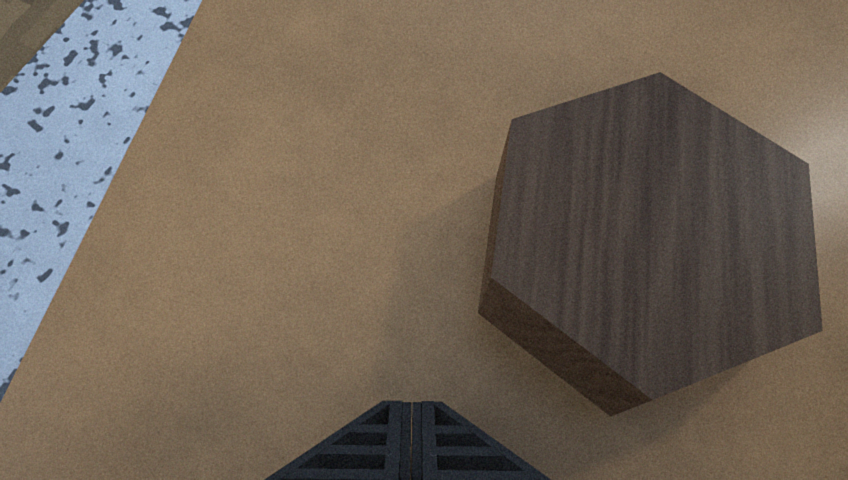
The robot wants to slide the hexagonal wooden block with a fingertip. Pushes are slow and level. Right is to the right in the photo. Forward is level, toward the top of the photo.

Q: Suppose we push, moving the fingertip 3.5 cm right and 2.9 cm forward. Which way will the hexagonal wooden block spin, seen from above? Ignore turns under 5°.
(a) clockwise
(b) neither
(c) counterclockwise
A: b

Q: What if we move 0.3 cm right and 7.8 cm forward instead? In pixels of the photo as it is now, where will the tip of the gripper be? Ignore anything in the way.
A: (427, 118)
